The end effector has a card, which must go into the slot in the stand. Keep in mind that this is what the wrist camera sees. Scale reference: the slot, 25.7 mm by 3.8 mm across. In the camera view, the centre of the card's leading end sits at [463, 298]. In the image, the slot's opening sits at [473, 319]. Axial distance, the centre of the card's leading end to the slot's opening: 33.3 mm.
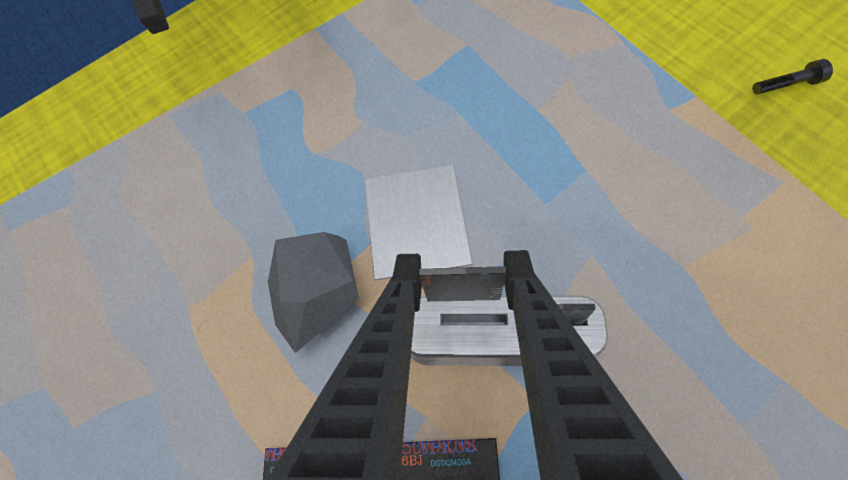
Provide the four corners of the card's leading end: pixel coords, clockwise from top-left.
[427, 295], [499, 294], [500, 300], [427, 301]

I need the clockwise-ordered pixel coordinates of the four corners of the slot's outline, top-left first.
[441, 314], [506, 314], [507, 324], [441, 324]

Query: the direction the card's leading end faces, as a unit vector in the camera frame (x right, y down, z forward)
[0.09, 0.35, 0.93]

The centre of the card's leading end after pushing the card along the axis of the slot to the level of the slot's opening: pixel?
[464, 321]

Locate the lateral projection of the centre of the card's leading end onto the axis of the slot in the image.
[474, 295]

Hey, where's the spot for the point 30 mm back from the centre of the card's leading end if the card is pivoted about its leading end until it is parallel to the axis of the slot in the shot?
[462, 267]

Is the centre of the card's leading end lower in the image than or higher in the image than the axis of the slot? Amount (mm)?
lower, 1 mm

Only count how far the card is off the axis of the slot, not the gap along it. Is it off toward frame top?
No

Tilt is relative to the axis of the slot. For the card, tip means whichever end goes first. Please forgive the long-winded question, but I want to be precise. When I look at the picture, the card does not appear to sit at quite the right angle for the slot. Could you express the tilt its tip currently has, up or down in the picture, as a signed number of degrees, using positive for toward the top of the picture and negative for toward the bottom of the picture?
+3°

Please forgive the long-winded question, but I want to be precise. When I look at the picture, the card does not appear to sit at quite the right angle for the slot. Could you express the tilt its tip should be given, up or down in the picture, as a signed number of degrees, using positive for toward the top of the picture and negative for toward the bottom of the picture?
-3°

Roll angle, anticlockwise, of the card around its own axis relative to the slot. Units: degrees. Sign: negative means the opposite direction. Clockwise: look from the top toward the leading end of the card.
1
